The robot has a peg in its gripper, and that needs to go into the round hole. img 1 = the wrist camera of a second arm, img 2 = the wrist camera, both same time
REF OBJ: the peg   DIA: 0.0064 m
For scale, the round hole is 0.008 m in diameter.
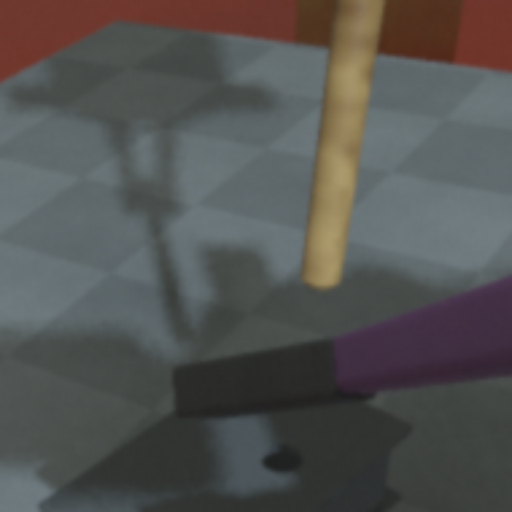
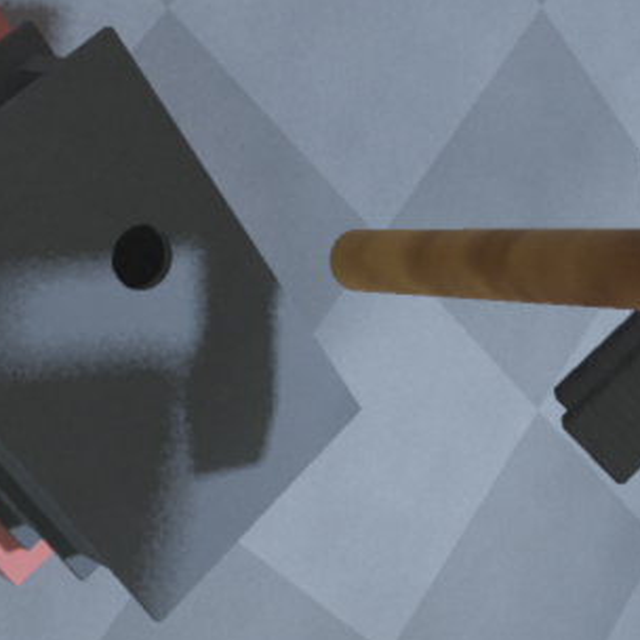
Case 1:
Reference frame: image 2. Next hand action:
Tilt the peg's back end 4.7 degrees down in the image and 11.7 degrees farther from the camera, pivoting on its leading end. Move the peg 5 mm down in the image. Then push it straight in.
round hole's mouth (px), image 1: [281, 458]
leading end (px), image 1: [319, 284]
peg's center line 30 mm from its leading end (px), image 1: [349, 71]
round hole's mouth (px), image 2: [142, 257]
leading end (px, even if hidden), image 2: [353, 260]
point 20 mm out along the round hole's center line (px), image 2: [240, 282]
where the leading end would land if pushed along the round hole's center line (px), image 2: [154, 216]
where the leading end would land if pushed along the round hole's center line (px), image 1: [309, 460]
